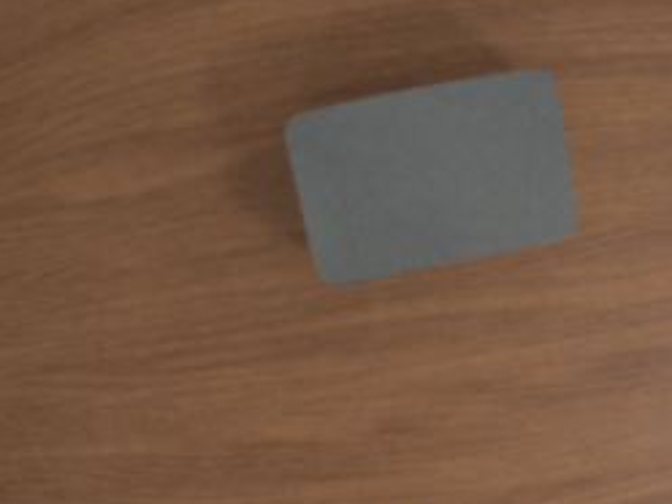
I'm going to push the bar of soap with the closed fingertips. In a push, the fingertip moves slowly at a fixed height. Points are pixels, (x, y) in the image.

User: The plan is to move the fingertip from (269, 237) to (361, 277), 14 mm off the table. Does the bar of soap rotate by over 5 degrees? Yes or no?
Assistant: Yes

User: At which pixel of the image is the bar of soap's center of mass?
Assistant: (432, 172)

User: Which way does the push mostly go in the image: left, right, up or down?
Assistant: right
